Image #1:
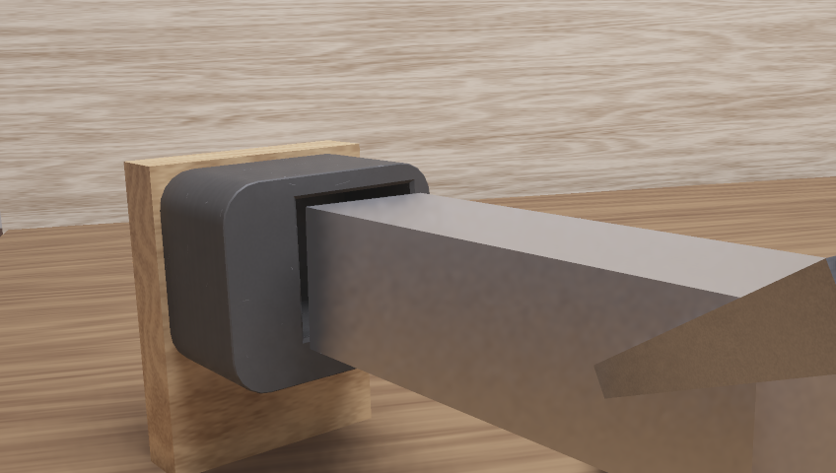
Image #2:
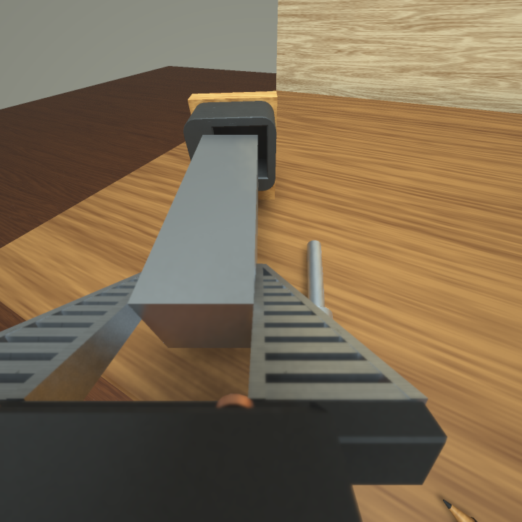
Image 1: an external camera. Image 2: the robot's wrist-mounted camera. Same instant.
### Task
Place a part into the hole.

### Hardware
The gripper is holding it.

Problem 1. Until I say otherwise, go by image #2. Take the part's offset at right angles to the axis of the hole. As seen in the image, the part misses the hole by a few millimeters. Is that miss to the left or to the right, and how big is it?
To the left, 6.0 mm
